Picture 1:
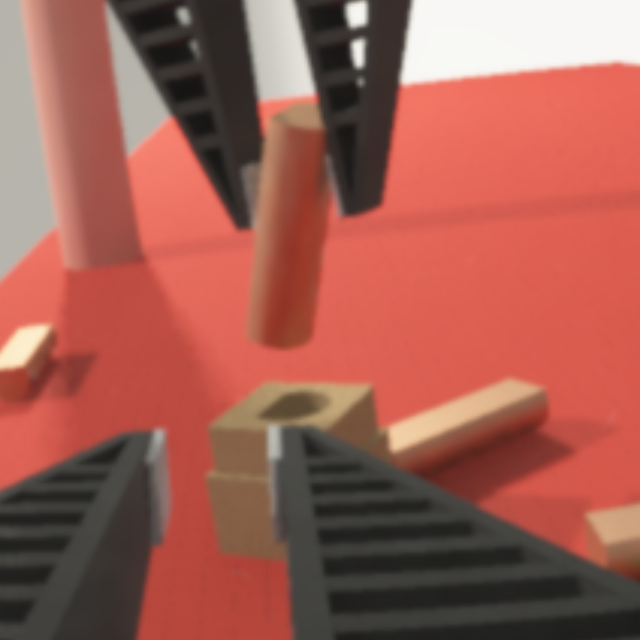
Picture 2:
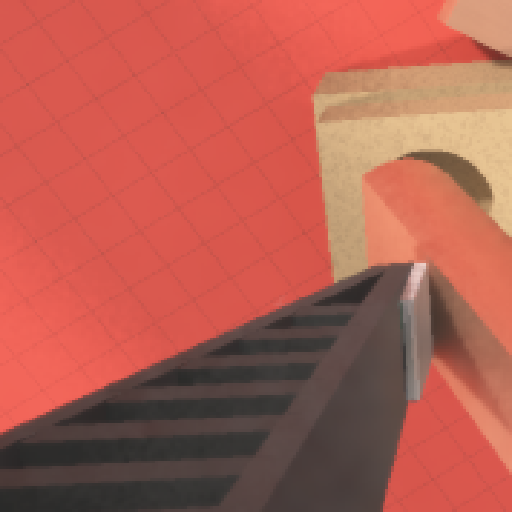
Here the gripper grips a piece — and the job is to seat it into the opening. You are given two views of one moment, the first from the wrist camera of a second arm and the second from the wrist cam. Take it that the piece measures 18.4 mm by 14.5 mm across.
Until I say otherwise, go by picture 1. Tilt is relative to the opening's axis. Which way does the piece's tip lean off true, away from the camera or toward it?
Away
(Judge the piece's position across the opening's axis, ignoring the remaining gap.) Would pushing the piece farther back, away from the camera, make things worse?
Yes
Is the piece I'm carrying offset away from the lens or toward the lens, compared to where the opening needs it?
It's offset away from the lens.
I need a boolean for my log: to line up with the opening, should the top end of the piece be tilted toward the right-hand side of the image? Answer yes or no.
no
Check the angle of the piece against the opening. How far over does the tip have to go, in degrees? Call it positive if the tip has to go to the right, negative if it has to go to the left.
+12.8°
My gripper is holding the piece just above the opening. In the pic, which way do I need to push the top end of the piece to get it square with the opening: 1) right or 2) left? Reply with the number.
2
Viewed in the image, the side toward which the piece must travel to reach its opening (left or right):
Right
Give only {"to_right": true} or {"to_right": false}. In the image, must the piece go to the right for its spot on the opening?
{"to_right": true}
